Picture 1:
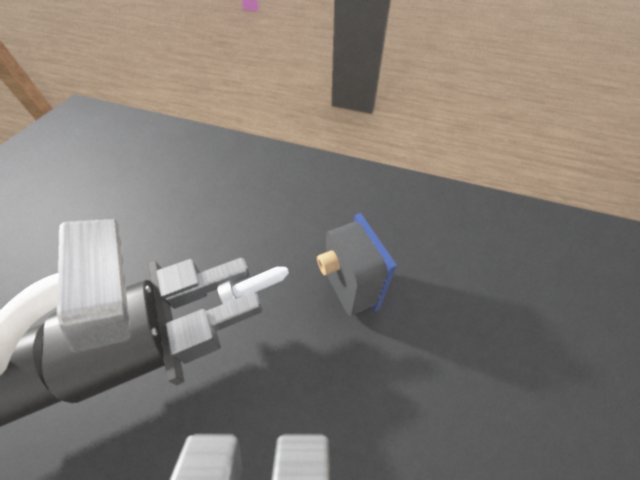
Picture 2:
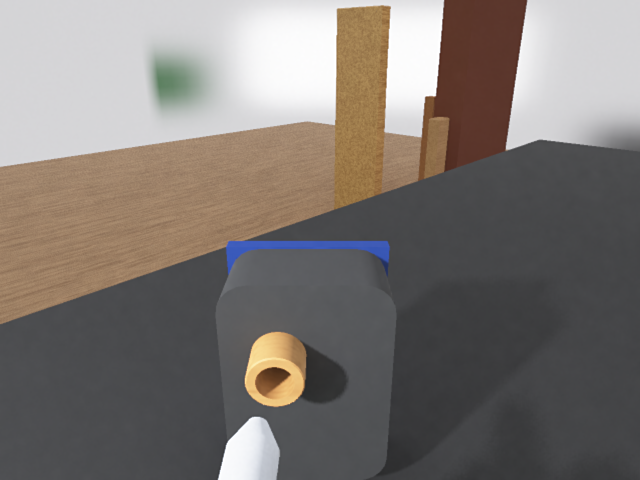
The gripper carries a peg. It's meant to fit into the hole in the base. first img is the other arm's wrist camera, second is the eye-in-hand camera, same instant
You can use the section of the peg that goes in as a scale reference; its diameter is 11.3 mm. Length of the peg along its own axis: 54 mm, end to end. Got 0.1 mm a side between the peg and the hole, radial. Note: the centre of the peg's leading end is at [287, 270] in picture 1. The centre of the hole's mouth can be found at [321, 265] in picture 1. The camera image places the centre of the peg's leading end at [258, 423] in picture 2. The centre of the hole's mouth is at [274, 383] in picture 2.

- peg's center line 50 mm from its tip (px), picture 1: [228, 295]
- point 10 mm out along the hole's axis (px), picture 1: [310, 270]
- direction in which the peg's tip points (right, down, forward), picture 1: [0.92, -0.39, 0.09]
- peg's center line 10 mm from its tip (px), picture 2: [250, 464]
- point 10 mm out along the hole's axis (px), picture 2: [271, 407]
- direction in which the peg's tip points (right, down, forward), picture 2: [0.04, -0.52, 0.86]
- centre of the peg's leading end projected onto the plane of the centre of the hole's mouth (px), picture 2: [270, 346]
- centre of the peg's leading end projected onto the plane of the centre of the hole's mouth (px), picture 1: [320, 257]

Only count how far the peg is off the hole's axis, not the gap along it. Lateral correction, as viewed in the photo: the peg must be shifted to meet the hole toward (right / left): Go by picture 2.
Right

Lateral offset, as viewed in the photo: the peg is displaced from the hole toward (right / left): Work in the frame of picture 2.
Left

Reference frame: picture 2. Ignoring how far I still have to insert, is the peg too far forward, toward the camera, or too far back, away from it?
It's too far forward.

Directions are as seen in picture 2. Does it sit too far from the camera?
No.

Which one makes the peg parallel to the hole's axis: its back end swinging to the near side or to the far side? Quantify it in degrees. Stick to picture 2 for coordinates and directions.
near side, 9°

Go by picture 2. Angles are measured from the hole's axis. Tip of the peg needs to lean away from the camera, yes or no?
Yes

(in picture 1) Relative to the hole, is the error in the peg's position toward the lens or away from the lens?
Toward the lens

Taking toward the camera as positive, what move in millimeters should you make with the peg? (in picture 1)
-11 mm
